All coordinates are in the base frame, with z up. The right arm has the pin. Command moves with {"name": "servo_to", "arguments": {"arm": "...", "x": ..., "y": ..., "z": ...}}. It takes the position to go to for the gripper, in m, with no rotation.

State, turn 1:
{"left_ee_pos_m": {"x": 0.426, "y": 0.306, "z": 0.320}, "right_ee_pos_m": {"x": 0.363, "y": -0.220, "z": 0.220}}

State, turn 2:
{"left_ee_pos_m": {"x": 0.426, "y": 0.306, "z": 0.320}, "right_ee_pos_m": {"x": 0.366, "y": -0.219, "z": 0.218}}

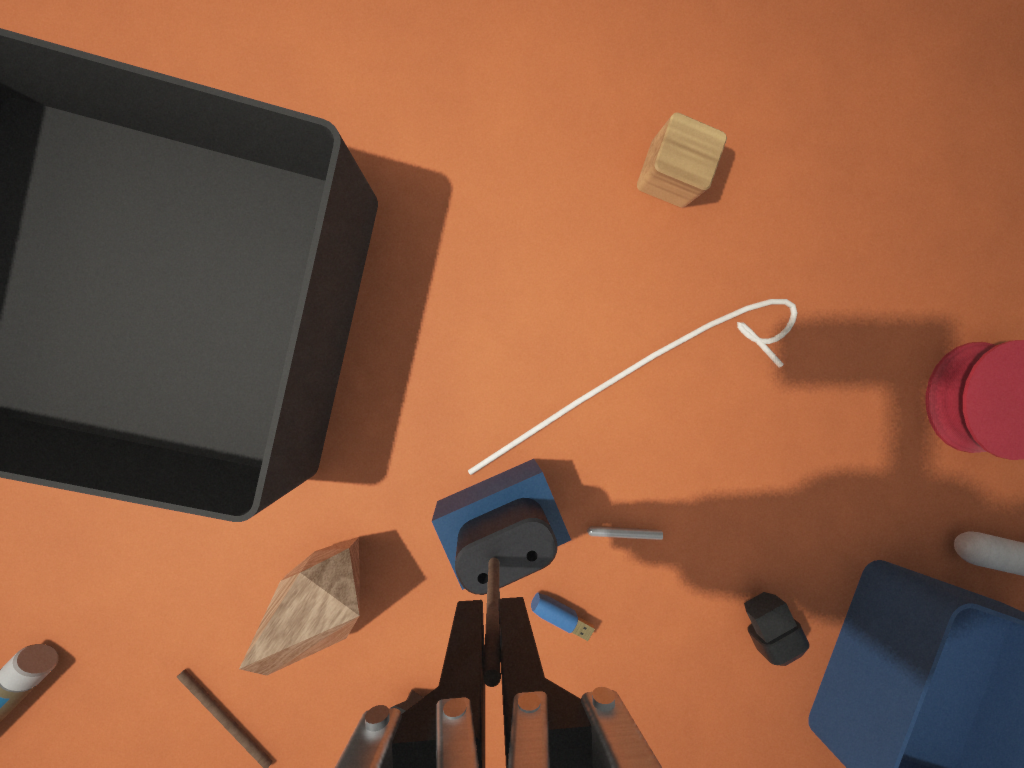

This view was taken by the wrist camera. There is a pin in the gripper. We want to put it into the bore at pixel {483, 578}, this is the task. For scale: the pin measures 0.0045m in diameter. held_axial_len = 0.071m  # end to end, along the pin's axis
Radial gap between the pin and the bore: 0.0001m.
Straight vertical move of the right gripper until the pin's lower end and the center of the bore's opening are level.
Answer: {"name": "servo_to", "arguments": {"arm": "right", "x": 0.366, "y": -0.219, "z": 0.216}}
